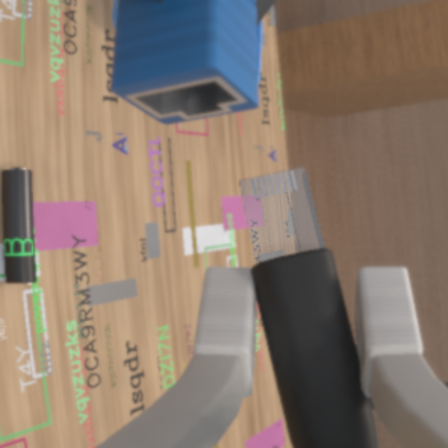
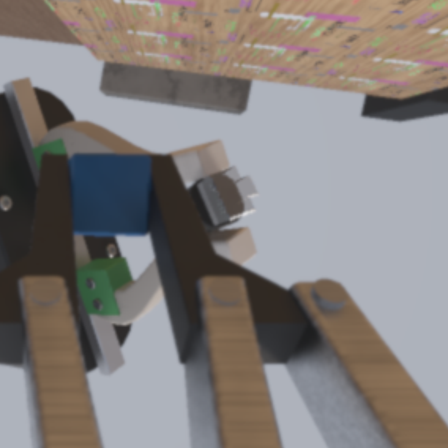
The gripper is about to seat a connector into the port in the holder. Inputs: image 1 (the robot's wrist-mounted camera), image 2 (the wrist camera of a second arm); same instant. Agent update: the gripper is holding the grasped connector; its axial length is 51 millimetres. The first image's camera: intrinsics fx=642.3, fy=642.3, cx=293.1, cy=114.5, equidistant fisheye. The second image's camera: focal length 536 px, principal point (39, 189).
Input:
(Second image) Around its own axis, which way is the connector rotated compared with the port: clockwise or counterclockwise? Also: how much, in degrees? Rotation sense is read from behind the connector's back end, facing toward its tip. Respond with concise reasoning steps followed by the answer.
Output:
Across its tip, its midline runs from (222, 170) to (242, 215)
Matched to the port, that would run from (232, 168) to (233, 216)
So it's rolled about 22° clockwise
So: 22 degrees clockwise
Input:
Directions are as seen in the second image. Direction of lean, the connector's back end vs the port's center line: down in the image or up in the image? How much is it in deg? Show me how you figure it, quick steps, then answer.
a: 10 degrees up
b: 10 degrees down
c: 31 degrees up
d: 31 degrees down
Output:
Tip at (232, 192)
30 mm back along its center line: (204, 207)
If it were straight, that would be at (198, 189)
The difference has a component of 17.8 px down in the image
At about 3.4 px/mm, that's 17.8 / 3.4 = 5.2 mm
Its back end leans asin(5.2 / 30) = 10° that way, so its tip points up in the image
So: b
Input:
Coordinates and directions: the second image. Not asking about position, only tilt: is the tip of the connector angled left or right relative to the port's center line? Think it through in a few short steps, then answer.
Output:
Tip at (232, 192)
30 mm back along its center line: (204, 207)
If it were straight, that would be at (198, 189)
The difference has a component of 5.7 px right
At about 3.44 px/mm, that's 5.7 / 3.44 = 1.7 mm
Its back end leans asin(1.7 / 30) = 3° that way, so its tip points left
So: Left
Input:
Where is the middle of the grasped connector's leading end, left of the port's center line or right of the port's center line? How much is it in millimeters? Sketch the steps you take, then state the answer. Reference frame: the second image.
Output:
Tip at (232, 192), port at (99, 191)
Gap along the axis ≈ 3.1 mm
Pushed straight in, it lands at (237, 193)
Its miss has a component of 137.1 px right
Scale that way ≈ 4.32 px/mm
Offset = 137.1 / 4.32 = 31.7 mm
So: 31.7 mm right
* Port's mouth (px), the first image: (186, 98)
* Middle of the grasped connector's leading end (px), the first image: (271, 177)
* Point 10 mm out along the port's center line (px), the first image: (185, 169)
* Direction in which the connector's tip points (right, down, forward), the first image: [-0.23, -0.91, 0.36]
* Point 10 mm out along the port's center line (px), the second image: (96, 190)
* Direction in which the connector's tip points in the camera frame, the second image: [-0.08, -0.15, -0.99]
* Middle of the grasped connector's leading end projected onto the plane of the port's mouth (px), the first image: (270, 161)
